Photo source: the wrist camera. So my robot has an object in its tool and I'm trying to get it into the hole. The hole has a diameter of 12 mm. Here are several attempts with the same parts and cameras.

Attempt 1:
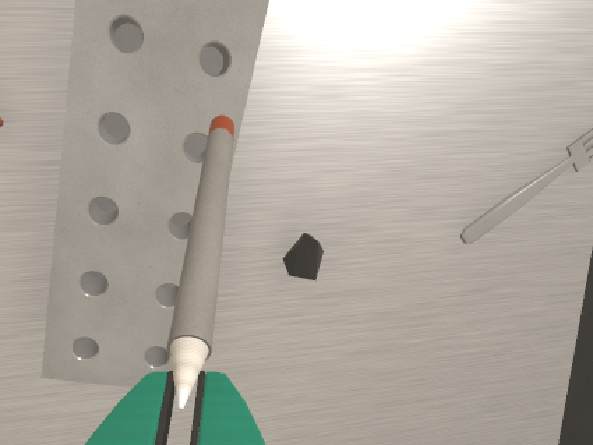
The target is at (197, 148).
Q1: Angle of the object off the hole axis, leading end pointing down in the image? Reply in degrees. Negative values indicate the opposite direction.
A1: -18
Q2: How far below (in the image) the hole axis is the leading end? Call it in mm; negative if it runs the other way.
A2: -11
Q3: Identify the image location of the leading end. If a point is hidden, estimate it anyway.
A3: (222, 126)
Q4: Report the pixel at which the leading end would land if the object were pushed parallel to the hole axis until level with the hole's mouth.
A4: (216, 121)

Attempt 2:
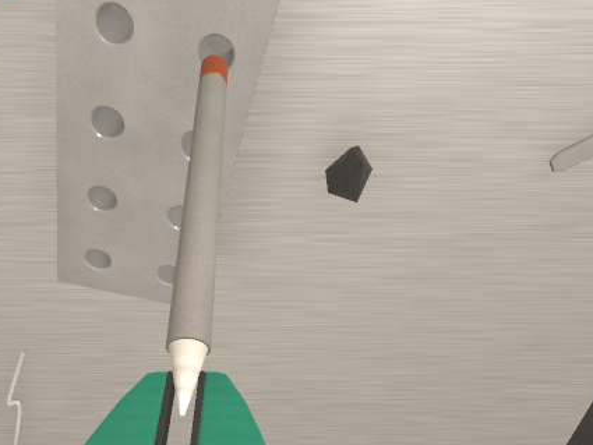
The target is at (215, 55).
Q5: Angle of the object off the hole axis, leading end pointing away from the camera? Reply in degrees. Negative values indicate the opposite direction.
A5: -10
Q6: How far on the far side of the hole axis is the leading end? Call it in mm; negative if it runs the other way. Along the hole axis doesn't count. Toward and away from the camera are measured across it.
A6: 2
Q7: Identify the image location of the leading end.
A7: (214, 67)
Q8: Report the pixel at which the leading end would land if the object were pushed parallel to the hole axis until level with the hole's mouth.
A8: (216, 60)

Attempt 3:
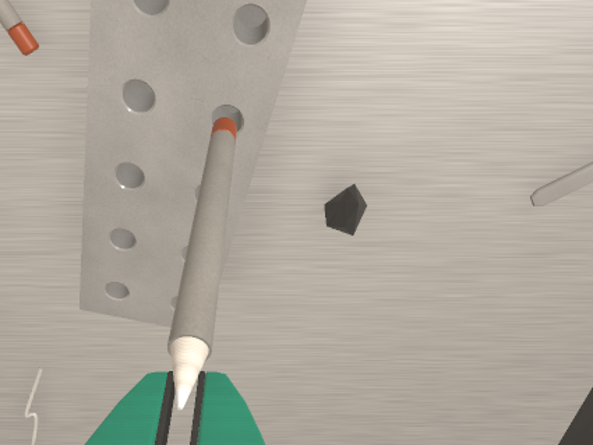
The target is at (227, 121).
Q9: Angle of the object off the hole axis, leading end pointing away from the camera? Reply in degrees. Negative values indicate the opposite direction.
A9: 0
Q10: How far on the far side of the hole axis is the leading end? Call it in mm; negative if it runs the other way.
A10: -2
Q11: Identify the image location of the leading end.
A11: (224, 128)
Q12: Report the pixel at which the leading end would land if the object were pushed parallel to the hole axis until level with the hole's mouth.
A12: (226, 116)

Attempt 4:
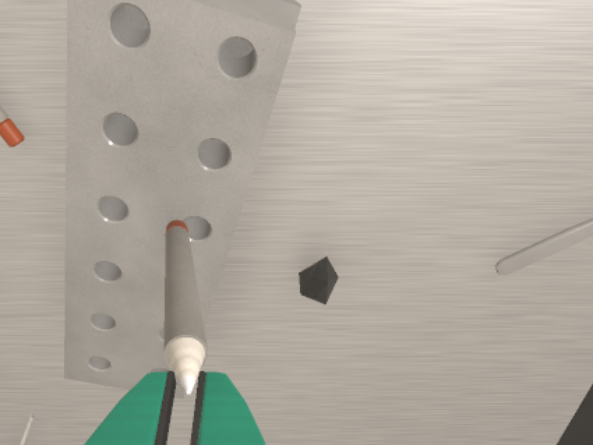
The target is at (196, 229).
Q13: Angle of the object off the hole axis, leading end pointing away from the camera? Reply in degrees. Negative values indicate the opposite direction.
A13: 23
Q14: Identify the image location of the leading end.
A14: (176, 230)
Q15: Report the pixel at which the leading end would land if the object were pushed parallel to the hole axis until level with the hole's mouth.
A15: (177, 227)

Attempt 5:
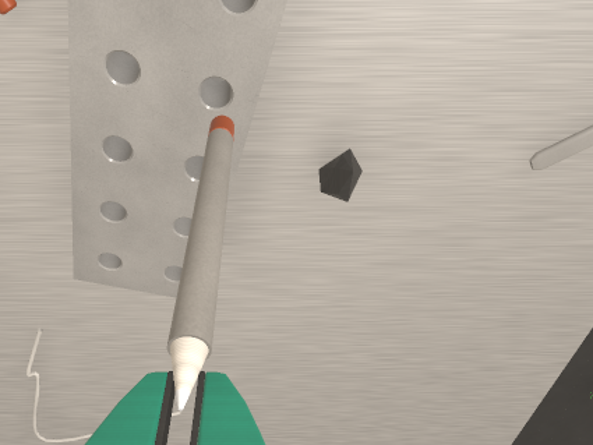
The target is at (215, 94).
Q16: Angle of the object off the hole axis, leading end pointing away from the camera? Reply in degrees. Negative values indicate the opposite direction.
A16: 7
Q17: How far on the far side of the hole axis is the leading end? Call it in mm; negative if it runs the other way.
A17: 6
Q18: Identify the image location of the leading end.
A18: (222, 126)
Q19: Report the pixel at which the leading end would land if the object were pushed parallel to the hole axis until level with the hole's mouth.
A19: (224, 110)

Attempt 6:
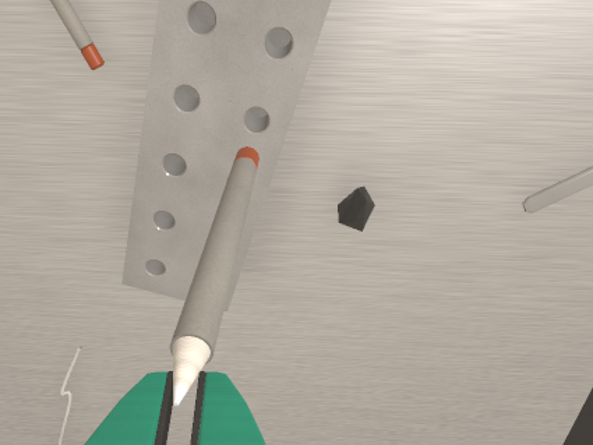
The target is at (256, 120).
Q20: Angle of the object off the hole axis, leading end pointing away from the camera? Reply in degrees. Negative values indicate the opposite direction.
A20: 2
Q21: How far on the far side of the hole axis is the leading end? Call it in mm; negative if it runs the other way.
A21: -5
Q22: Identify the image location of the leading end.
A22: (247, 157)
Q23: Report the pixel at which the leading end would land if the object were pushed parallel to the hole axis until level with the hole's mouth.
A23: (257, 111)

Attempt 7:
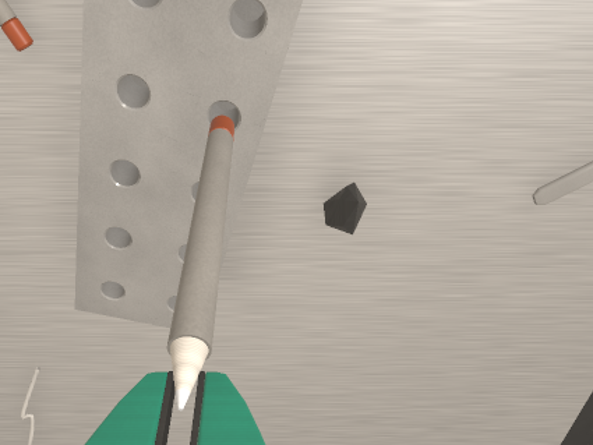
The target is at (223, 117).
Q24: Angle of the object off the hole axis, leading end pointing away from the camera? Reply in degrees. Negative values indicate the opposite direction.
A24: 0
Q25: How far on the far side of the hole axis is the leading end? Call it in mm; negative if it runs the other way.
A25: 0
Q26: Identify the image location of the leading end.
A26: (222, 126)
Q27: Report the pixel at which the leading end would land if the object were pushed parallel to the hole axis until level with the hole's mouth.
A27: (223, 117)

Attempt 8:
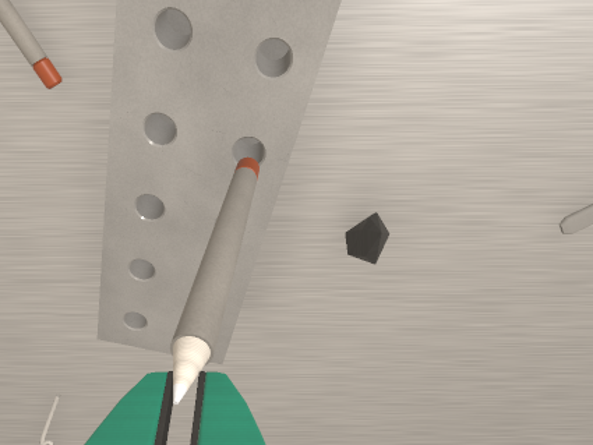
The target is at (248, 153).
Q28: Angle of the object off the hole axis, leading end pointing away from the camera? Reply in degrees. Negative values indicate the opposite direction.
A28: 5
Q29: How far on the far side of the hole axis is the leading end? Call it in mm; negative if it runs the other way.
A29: 5
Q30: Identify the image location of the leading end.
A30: (248, 167)
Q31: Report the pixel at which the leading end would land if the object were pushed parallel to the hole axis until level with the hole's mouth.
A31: (248, 166)
